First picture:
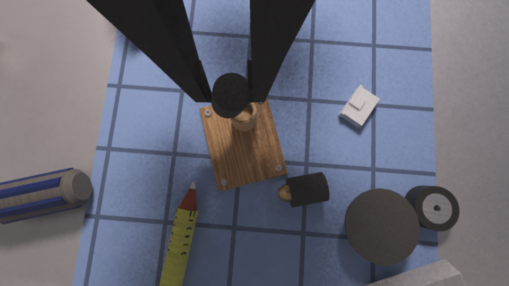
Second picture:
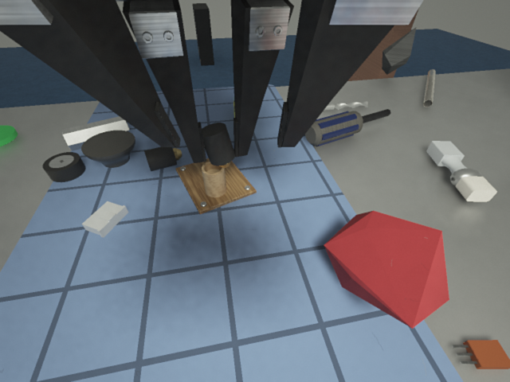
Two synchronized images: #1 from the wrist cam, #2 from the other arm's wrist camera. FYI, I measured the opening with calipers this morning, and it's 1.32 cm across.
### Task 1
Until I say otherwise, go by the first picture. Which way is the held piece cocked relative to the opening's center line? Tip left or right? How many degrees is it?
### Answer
left, 10°

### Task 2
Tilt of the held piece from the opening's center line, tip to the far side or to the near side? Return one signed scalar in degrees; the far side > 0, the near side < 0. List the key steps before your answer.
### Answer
Tip at [226, 104]
30 mm back along its center line: [232, 92]
If it were straight, that would be at [219, 85]
The difference has a component of 9.7 px to the near side
At about 1.97 px/mm, that's 9.7 / 1.97 = 4.9 mm
Its tail end leans asin(4.9 / 30) = 9° that way, so its tip points to the far side
Final answer: 9

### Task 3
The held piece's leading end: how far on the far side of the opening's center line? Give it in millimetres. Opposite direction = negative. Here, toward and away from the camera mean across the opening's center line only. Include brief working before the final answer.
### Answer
The first picture: tip at [226, 104], opening at [242, 110]
The second picture: tip at [225, 165], opening at [213, 167]
Let g be the gap along the axis, d the offset away from the first picture's camera, and s the offset to the right in the first picture
s ≈ -8.0 mm
In the first picture it looks 5.1 mm out along the axis: 0.28 g + 0.95 d + 0.09 s = 5.1
In the second picture it looks 0.3 mm out along the axis: 0.79 g - 0.57 d - 0.21 s = 0.3
Solving: g = 2.2 mm, d = 5.5 mm
Final answer: 5.5

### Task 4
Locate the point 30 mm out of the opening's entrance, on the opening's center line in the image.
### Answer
[238, 92]

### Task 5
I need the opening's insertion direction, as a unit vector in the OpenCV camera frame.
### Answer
[0.00, 0.14, 0.99]

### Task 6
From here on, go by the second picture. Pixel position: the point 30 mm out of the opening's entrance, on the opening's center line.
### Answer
[208, 132]

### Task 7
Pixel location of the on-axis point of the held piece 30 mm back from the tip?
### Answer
[212, 129]

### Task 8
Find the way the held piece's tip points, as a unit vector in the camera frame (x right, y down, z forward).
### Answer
[0.22, 0.74, 0.63]

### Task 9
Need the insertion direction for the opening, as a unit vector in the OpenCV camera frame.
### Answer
[-0.01, 0.73, 0.69]

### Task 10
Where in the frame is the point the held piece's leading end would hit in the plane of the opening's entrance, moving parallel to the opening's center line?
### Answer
[225, 167]

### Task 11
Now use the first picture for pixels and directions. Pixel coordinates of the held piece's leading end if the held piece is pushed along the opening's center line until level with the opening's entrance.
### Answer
[227, 105]

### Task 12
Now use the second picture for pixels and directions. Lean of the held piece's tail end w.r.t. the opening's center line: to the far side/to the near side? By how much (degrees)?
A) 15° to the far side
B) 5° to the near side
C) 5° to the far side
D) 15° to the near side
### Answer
C

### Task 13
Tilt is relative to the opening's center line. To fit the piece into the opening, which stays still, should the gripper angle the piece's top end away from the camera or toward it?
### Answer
Angle the top end 5 degrees toward the camera.
